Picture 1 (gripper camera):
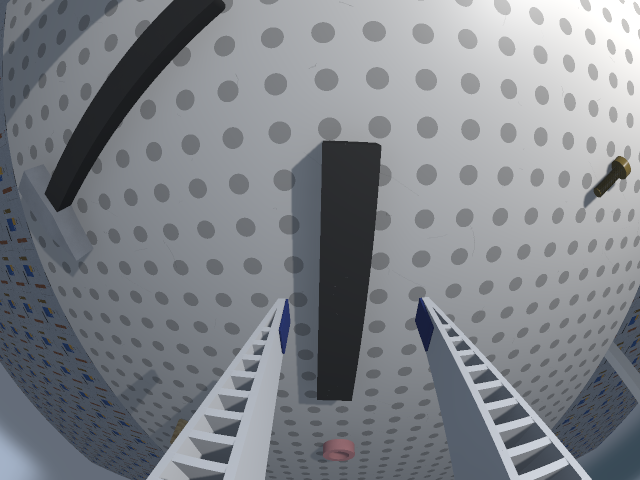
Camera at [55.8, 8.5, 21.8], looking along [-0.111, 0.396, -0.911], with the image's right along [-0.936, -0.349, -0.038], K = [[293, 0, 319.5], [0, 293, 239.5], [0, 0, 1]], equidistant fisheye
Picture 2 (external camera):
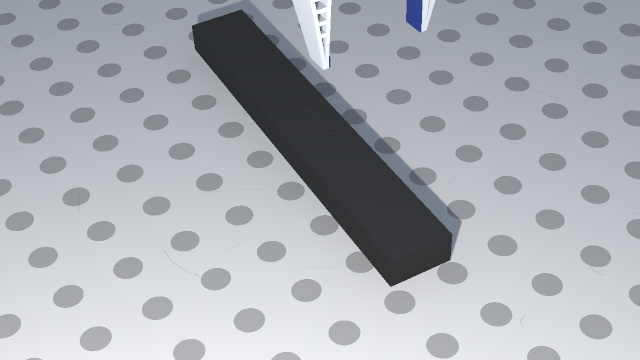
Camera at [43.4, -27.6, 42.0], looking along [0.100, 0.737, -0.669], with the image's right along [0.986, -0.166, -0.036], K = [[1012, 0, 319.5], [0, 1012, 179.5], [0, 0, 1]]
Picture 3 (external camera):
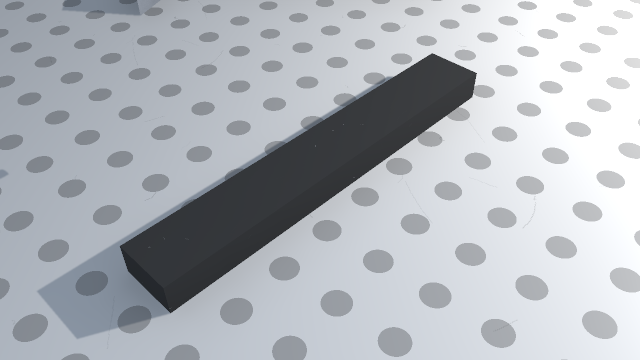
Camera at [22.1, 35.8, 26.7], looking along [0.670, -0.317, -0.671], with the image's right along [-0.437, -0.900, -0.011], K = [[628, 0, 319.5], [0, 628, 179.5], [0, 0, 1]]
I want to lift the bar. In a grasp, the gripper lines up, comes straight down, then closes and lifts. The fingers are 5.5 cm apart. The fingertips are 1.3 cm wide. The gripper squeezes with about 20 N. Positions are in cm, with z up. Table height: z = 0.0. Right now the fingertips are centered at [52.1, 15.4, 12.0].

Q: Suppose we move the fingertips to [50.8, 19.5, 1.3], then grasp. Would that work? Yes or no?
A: Yes
